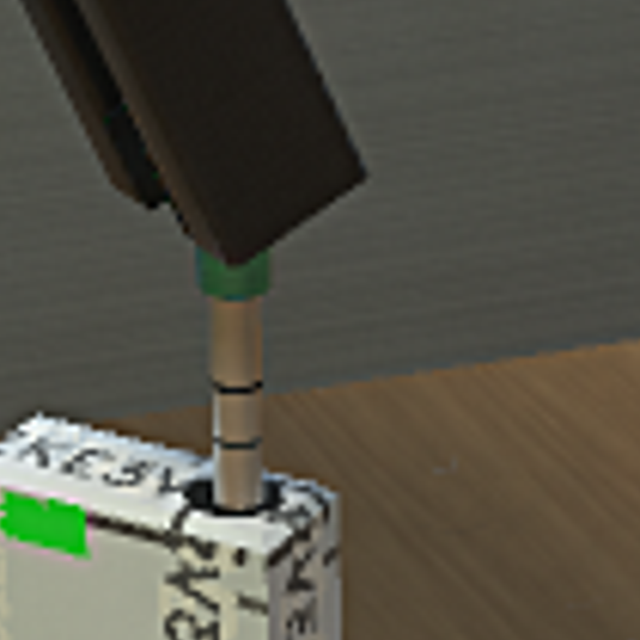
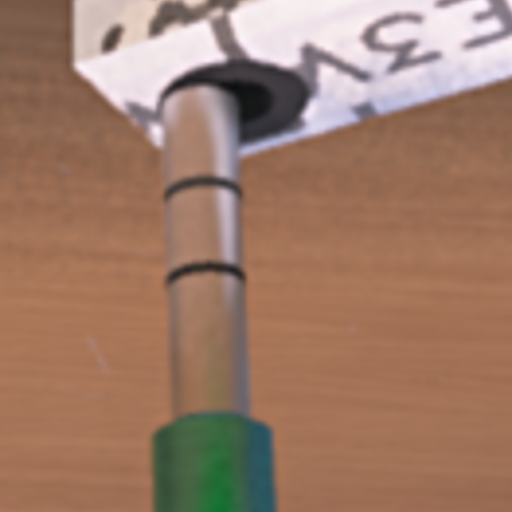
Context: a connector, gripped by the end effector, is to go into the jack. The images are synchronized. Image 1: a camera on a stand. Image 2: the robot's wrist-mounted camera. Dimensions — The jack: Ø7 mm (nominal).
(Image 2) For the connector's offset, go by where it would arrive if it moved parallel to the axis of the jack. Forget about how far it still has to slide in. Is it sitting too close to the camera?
Yes

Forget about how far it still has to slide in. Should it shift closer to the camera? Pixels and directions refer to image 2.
No

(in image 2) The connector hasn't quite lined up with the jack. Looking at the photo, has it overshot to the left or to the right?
It has overshot to the left.

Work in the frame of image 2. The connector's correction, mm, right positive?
2.9 mm

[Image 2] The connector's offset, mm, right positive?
-2.9 mm
